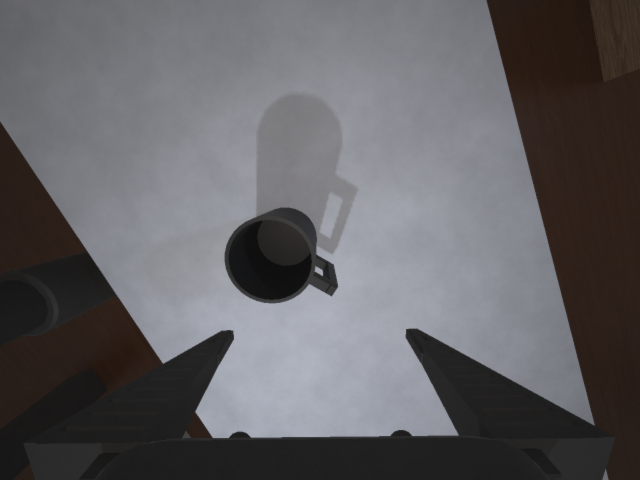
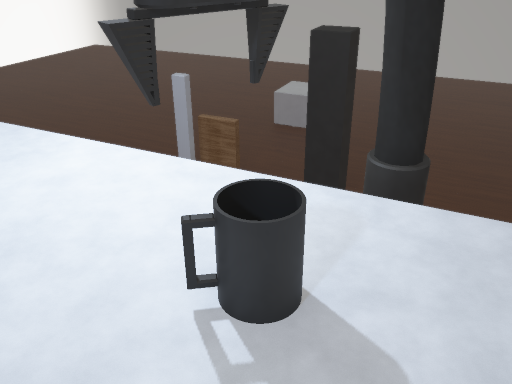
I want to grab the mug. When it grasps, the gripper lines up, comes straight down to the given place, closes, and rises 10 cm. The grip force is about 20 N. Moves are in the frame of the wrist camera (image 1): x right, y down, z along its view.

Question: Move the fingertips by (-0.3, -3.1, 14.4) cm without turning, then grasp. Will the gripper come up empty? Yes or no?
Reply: No

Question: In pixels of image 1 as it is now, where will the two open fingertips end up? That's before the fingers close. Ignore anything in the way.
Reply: (279, 252) and (354, 251)

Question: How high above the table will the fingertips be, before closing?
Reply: 5.3 cm

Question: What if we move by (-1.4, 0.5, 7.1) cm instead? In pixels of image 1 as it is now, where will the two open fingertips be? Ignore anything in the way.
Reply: (250, 304) and (354, 303)

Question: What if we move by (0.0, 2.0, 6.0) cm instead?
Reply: (264, 329) and (375, 328)

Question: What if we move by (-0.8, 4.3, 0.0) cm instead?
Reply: (217, 427) and (389, 426)

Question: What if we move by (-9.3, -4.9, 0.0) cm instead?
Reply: (33, 228) and (206, 227)

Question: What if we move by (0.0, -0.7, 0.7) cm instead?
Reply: (239, 315) and (400, 313)

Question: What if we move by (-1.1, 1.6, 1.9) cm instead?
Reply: (227, 348) and (373, 347)

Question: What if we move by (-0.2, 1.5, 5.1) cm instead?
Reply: (258, 326) and (376, 325)
